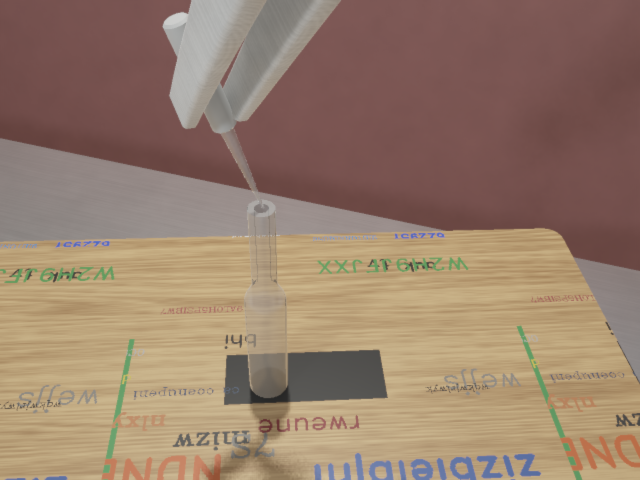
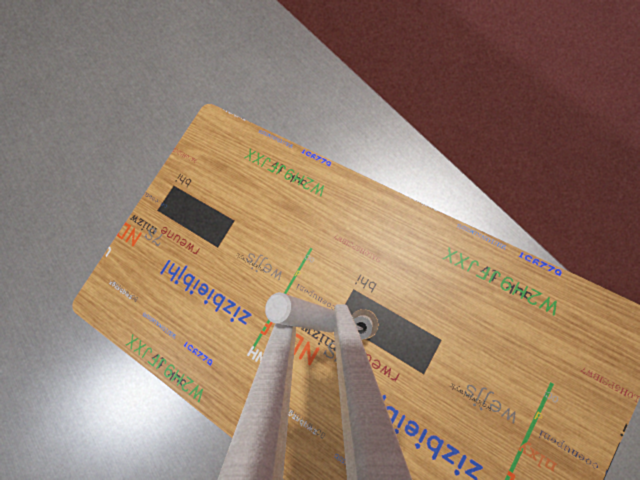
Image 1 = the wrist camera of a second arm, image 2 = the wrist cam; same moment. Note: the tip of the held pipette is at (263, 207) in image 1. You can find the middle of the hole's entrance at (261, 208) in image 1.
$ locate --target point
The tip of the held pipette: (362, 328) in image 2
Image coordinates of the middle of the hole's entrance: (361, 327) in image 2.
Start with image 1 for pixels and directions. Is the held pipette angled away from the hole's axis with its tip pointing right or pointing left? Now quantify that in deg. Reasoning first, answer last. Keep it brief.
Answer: Tip at (263, 207)
50 mm back along its center line: (222, 120)
If it were straight, that would be at (259, 112)
The difference has a component of 37.1 px left
At about 2.44 px/mm, that's 37.1 / 2.44 = 15.2 mm
Its back end leans asin(15.2 / 50) = 18° that way, so its tip points right
=> Right, 18 degrees
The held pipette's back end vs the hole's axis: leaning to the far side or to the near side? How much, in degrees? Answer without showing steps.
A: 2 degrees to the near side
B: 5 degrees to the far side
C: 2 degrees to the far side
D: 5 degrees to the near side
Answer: A
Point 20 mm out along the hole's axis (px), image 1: (259, 172)
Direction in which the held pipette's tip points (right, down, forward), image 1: [0.28, 0.69, 0.67]
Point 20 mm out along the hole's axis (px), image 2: (359, 329)
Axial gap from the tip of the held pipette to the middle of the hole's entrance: 0.3 mm
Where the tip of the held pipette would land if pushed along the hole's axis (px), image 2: (362, 328)
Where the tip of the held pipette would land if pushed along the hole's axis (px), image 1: (263, 208)
